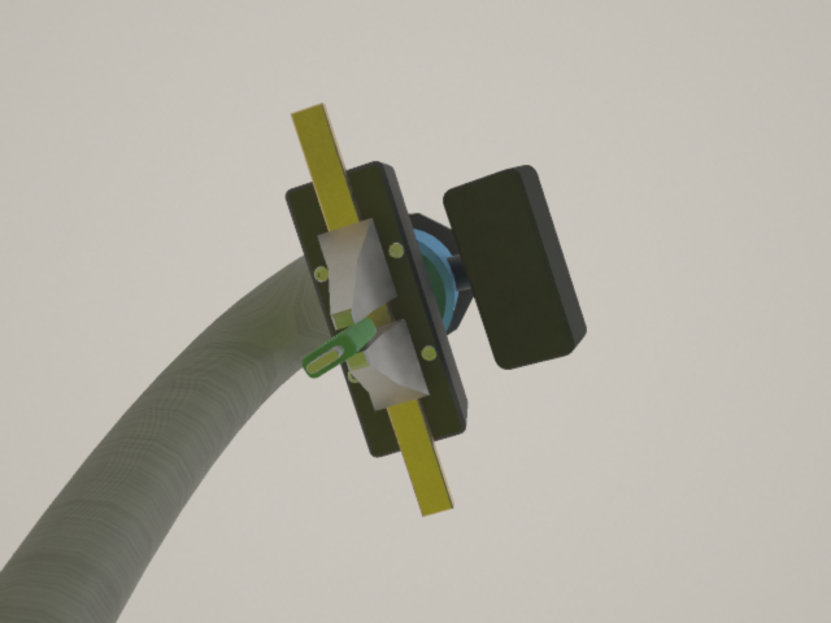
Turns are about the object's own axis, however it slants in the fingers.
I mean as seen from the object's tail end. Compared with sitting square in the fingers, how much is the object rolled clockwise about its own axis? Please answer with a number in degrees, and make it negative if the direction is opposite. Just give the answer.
15
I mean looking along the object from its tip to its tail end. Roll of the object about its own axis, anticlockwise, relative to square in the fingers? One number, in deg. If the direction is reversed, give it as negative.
15
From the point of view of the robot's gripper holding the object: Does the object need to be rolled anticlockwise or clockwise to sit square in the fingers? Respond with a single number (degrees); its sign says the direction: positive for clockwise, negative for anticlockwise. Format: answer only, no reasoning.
-15
